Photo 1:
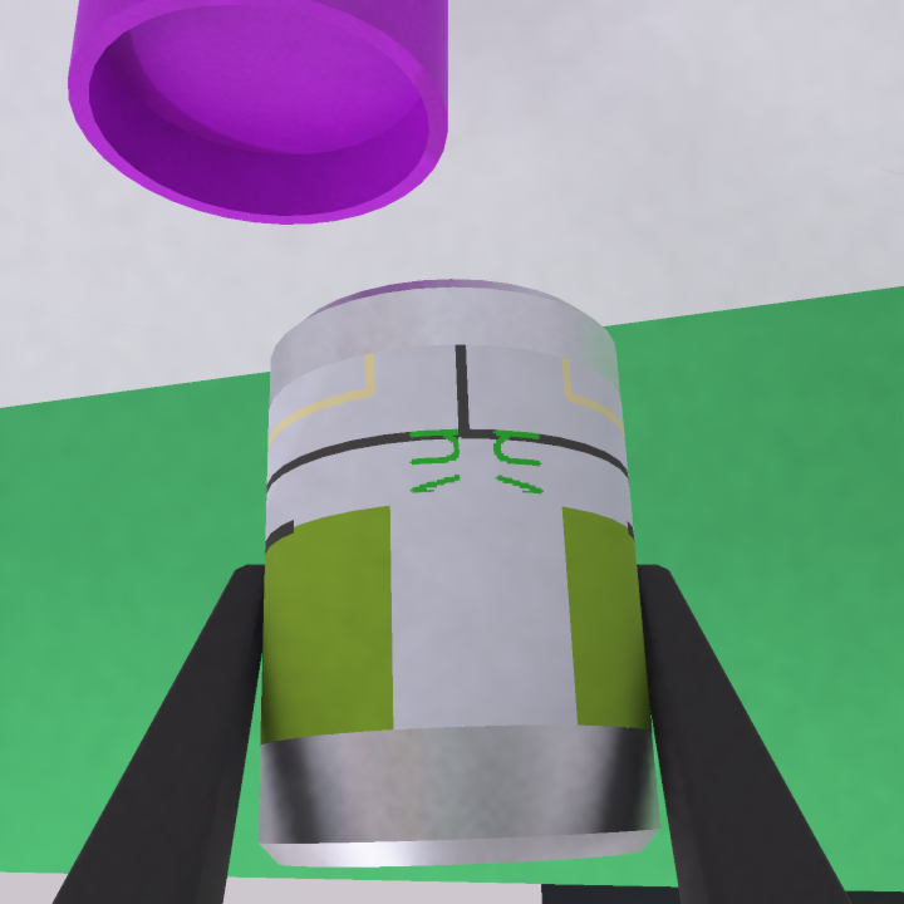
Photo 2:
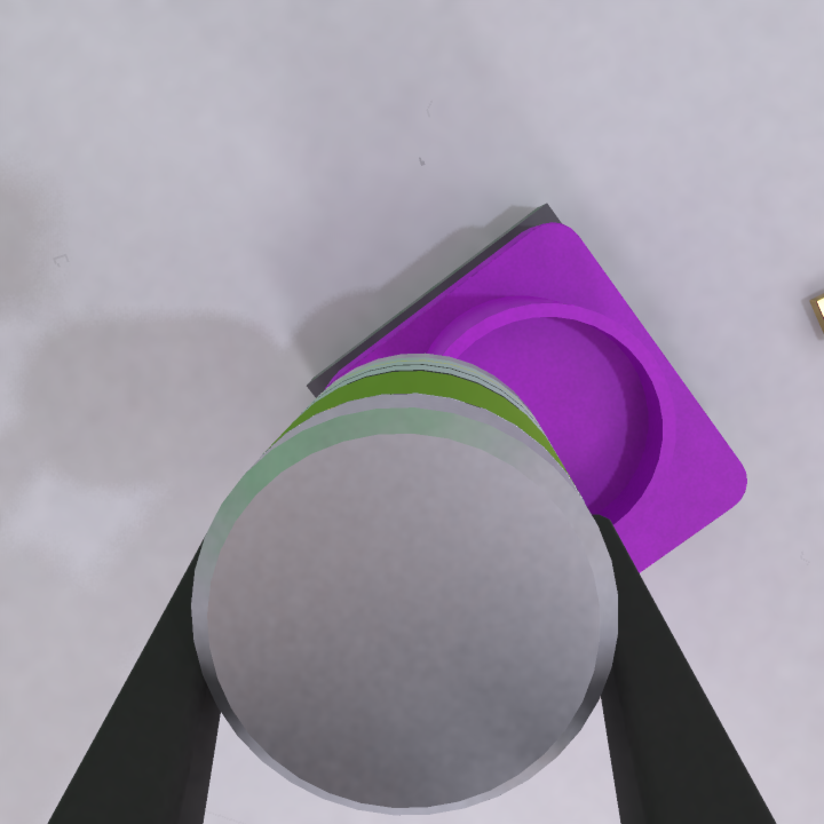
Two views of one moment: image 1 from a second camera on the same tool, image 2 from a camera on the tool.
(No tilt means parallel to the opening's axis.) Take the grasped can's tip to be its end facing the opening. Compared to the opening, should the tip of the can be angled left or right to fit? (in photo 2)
Left.
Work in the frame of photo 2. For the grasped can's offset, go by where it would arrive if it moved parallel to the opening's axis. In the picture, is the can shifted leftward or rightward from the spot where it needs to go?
It's shifted leftward.
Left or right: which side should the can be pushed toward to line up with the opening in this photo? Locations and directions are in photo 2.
right
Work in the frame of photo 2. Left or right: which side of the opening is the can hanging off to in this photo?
left
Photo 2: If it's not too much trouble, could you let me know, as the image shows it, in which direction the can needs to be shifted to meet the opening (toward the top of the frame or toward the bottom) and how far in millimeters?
Toward the top of the frame, 1.8 mm
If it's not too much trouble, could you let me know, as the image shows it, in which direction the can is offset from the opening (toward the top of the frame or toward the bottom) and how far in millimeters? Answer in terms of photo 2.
Toward the bottom of the frame, 1.8 mm
